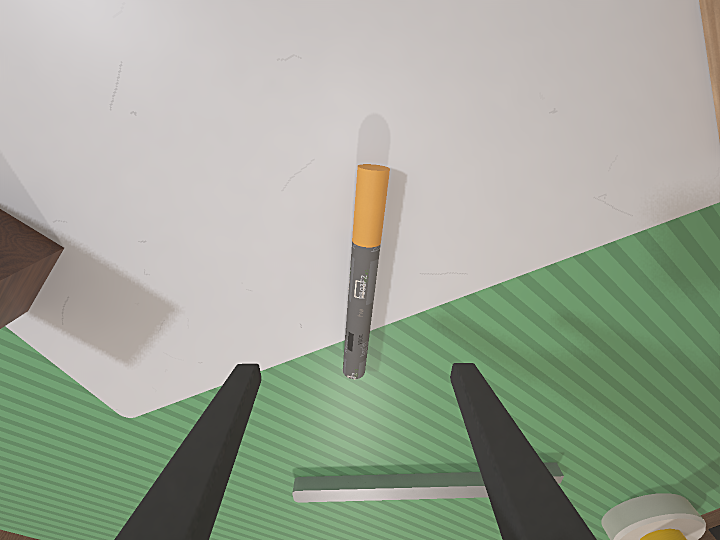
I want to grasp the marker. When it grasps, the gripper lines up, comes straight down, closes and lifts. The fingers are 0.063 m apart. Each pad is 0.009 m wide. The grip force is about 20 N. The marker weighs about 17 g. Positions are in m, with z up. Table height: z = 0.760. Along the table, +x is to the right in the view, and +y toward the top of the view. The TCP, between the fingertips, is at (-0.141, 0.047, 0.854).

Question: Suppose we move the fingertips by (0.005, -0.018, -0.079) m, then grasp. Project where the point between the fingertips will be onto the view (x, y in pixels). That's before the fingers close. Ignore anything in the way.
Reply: (365, 289)

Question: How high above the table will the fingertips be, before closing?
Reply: 0.015 m

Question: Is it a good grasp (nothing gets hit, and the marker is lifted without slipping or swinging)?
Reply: No
